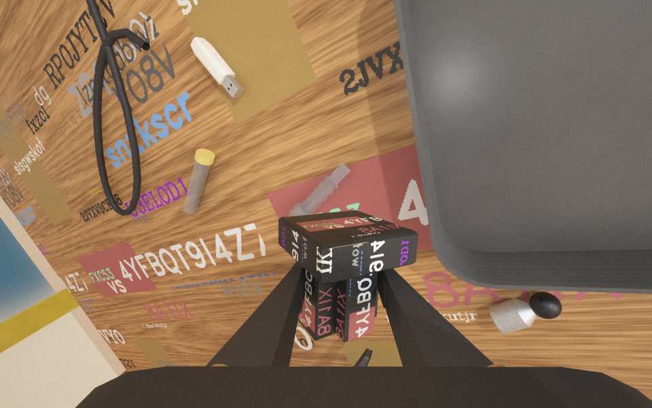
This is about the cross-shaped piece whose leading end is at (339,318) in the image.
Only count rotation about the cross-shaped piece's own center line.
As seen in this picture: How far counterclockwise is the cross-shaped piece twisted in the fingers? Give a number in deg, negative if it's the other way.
29.9
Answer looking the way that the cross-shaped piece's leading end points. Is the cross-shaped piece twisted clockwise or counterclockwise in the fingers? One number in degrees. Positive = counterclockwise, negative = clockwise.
29.9
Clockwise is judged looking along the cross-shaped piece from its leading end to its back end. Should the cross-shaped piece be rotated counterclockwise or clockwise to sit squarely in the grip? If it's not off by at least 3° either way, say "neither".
counterclockwise
